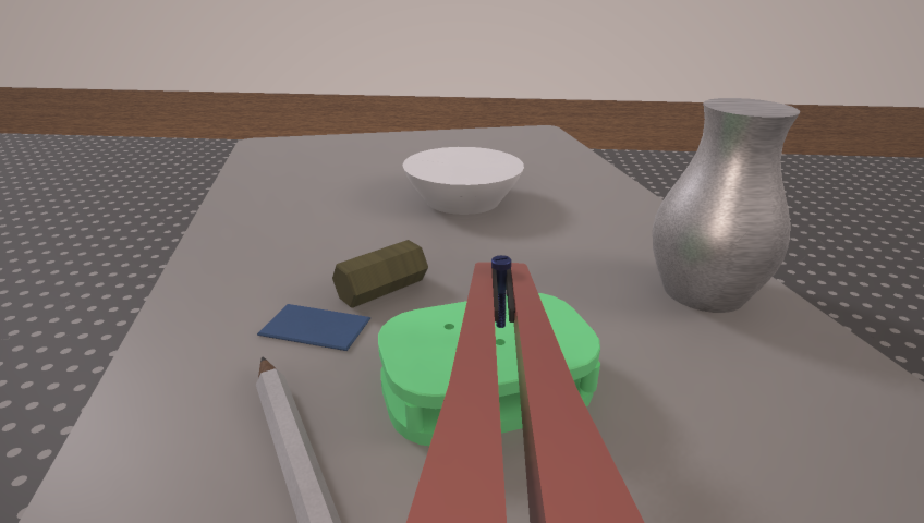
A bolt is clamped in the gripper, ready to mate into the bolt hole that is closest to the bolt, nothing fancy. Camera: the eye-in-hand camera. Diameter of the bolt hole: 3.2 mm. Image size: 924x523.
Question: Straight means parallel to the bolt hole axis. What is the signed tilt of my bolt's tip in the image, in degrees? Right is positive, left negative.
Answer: 2.1°
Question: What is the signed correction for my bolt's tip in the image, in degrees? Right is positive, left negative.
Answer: -2.1°
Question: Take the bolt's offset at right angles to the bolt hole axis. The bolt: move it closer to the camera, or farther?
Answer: Closer
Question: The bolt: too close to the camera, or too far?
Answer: Too far
